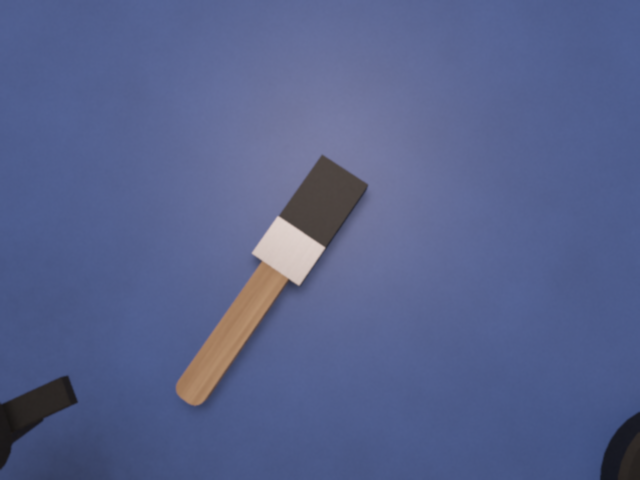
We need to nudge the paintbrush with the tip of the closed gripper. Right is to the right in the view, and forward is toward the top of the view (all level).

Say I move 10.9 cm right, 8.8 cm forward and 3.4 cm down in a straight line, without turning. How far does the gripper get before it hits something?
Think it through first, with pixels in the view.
Path of the gripper's tip: [28, 423] to [271, 246]
Height above the table: 5.2 cm to 1.8 cm
Nothing is in the way.
Answer: All the way
